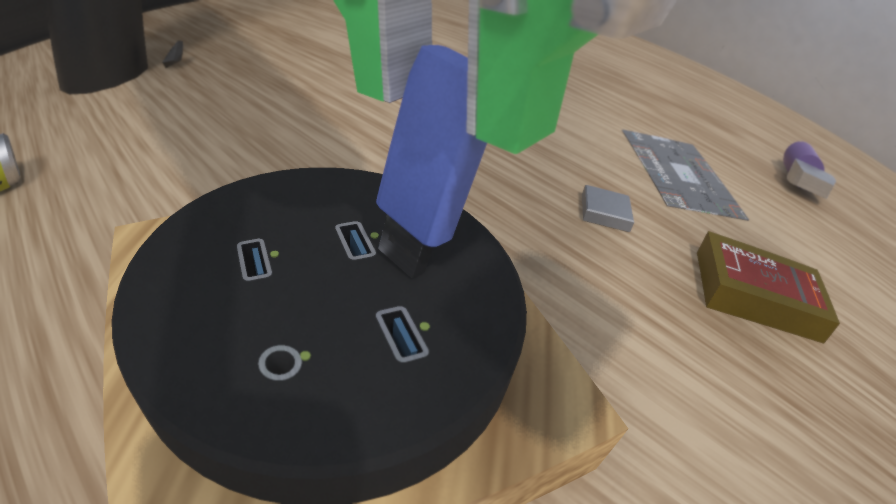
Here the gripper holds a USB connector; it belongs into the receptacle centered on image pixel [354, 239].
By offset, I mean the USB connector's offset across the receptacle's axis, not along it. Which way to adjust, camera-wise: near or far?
Far.

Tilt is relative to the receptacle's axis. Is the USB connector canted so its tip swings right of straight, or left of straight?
Left

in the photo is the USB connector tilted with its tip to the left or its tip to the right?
left

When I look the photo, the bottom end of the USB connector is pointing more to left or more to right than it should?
left

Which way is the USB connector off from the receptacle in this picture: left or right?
right

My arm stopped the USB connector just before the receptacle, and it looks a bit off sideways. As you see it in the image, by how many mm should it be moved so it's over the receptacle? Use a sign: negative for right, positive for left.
+11.4 mm

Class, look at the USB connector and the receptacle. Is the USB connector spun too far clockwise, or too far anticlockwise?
anticlockwise

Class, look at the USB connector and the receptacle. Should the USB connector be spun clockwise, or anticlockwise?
clockwise

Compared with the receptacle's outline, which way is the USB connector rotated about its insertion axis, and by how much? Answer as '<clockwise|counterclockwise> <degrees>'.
counterclockwise 22
